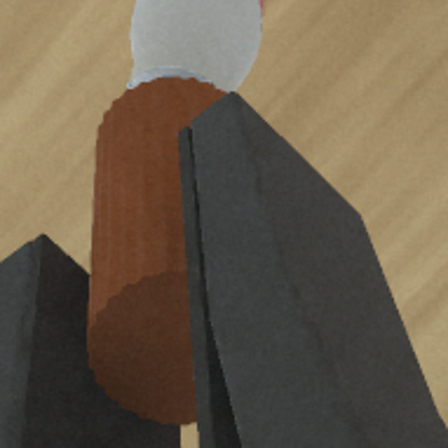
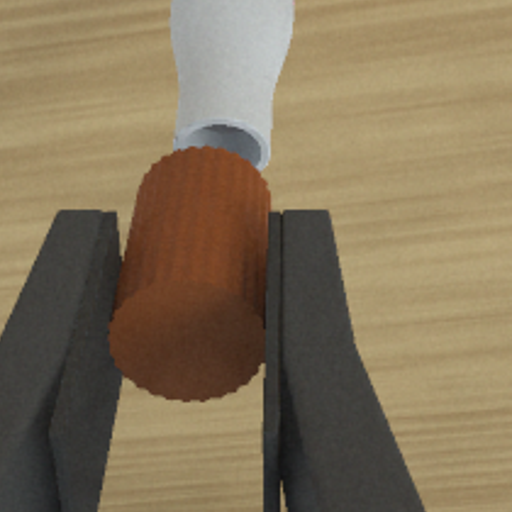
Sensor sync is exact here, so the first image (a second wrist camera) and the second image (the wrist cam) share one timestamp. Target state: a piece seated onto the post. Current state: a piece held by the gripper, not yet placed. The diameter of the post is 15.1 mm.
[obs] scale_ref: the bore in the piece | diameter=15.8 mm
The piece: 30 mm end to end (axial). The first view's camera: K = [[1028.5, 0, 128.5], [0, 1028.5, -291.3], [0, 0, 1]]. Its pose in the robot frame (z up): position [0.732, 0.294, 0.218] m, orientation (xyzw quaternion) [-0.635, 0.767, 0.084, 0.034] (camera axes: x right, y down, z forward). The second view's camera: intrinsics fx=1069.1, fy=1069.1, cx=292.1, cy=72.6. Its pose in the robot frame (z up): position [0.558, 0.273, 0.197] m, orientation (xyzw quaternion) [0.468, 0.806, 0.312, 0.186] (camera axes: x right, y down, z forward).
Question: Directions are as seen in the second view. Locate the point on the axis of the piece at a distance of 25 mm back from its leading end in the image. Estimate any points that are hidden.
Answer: (191, 316)

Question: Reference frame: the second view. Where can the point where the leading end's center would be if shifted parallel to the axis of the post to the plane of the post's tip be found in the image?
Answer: (208, 155)

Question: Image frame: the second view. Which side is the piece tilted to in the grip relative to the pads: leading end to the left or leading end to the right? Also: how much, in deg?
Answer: 0°

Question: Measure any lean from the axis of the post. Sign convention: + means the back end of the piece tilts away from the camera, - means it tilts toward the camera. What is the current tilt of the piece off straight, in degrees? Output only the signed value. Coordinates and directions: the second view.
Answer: -14

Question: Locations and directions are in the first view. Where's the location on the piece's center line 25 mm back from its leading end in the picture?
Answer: (184, 308)

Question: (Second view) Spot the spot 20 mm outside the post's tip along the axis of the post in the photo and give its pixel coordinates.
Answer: (213, 257)

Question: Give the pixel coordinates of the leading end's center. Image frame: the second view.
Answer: (204, 202)

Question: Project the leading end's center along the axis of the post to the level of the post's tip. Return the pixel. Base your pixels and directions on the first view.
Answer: (182, 108)

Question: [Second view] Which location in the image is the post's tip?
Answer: (221, 152)

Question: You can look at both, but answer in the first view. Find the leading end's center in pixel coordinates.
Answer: (174, 143)

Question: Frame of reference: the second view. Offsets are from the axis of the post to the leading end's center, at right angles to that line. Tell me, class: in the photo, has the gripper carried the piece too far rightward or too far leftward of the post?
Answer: It has carried it too far leftward.

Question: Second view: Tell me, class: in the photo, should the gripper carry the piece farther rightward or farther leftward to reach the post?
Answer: It should carry it farther rightward.

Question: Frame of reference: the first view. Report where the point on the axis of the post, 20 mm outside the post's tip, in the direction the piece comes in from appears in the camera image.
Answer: (154, 201)

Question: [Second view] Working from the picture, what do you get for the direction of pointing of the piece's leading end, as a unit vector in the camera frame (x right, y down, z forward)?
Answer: [0.00, -0.47, 0.88]

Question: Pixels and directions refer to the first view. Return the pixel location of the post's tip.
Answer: (173, 119)

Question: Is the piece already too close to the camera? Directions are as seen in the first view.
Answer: Yes

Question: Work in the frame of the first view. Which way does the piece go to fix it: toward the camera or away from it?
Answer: Away from the camera, 1.9 mm.
